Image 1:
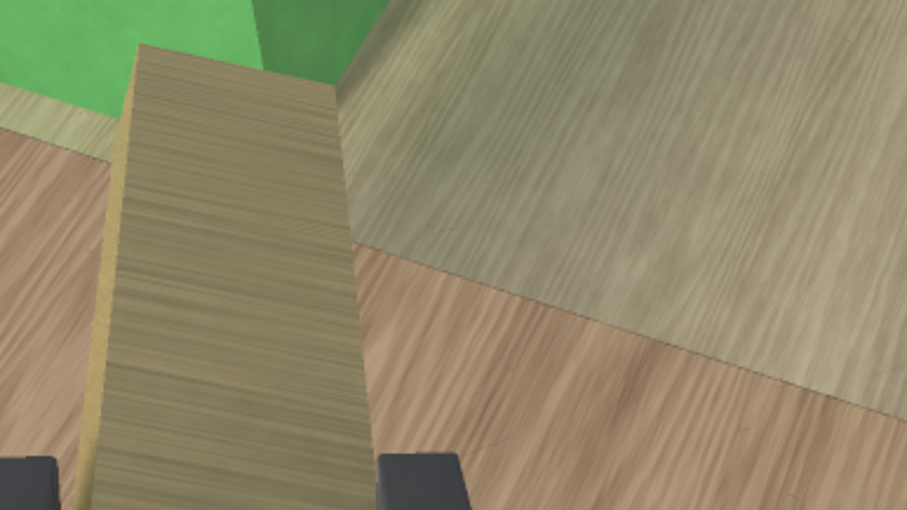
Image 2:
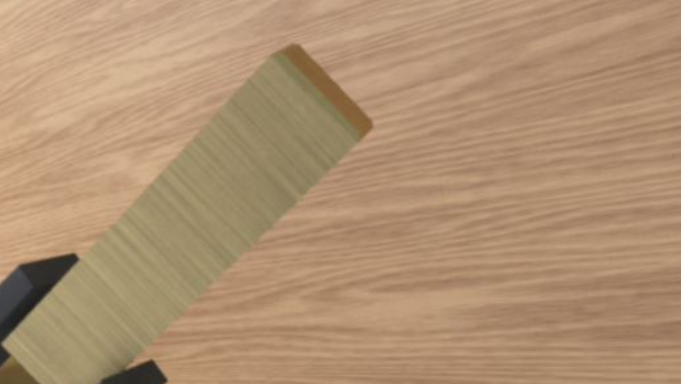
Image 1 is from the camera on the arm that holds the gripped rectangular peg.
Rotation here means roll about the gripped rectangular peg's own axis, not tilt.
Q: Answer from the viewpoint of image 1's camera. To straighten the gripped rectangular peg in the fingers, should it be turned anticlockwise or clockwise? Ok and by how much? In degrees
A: Anticlockwise, 14.2°
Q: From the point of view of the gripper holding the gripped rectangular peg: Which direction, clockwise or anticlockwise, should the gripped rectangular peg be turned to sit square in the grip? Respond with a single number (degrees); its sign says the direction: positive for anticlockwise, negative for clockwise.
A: 14.2
